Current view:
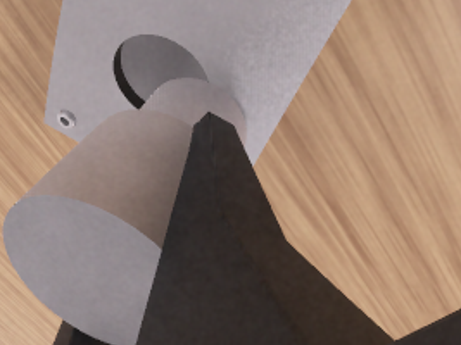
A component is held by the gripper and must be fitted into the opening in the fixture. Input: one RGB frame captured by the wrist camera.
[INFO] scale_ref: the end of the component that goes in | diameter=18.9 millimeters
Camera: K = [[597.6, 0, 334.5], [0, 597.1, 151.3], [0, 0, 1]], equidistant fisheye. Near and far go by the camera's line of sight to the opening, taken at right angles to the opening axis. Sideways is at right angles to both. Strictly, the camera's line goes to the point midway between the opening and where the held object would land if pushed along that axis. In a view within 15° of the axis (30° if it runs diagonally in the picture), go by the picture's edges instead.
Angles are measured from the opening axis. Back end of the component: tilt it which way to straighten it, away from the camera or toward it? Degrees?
Away from the camera, 6°

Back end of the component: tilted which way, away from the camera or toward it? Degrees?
Toward the camera, 6°

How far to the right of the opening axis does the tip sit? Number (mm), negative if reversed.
+9.6

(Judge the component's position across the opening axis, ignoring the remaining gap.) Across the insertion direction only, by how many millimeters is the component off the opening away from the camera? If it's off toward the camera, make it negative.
+2.0 mm

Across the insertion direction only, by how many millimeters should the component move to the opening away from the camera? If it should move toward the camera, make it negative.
-2.0 mm

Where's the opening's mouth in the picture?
(160, 81)

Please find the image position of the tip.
(198, 122)

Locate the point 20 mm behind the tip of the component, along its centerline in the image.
(151, 193)

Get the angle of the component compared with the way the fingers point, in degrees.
17

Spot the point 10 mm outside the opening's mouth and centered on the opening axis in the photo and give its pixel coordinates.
(134, 116)

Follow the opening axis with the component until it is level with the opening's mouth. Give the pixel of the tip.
(200, 118)
